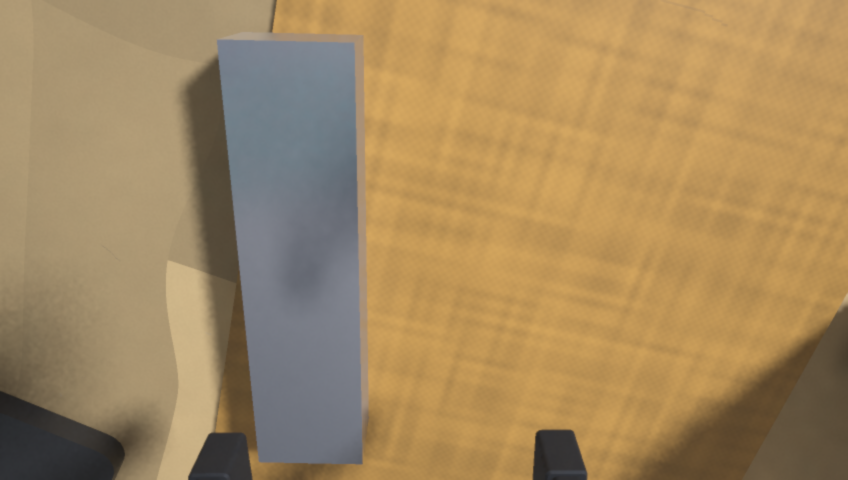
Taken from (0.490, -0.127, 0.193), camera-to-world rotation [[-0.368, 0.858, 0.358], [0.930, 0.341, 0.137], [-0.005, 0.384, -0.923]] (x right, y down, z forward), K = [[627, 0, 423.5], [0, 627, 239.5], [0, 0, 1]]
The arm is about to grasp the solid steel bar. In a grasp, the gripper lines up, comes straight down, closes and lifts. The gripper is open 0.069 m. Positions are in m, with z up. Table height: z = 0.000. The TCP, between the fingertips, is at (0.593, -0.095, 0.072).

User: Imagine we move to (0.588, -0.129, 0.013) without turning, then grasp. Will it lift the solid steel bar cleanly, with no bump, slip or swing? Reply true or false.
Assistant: true

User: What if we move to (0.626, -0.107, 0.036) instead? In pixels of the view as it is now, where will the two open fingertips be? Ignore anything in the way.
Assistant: (213, 444) and (434, 443)

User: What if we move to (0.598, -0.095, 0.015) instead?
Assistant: (290, 347) and (499, 345)

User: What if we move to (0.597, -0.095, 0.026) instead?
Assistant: (284, 364) and (505, 362)

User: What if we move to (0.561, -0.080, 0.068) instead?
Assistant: (353, 367) and (649, 364)
